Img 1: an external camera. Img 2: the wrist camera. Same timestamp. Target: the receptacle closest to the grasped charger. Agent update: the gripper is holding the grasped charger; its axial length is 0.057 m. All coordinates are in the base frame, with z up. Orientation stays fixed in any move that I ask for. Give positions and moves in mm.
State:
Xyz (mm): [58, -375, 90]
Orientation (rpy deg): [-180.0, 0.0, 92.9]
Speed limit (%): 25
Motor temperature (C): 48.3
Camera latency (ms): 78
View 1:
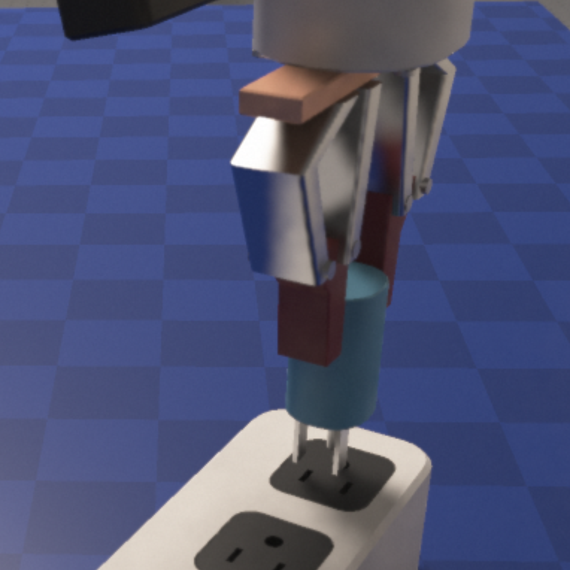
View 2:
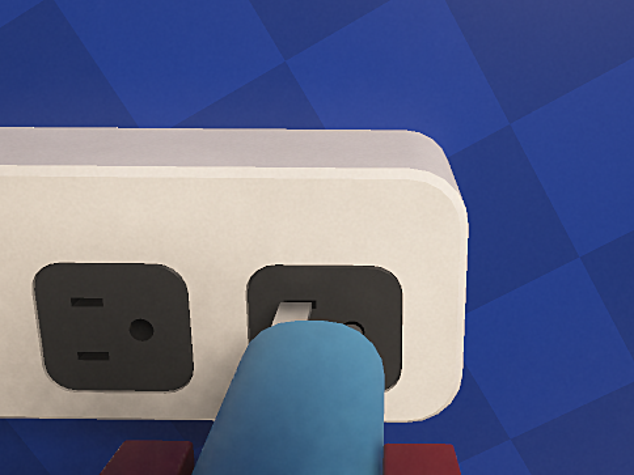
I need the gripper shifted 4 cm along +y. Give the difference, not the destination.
[0, 40, 0]
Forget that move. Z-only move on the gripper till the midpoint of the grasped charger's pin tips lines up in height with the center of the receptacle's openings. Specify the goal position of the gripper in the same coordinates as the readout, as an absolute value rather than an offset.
[58, -375, 85]
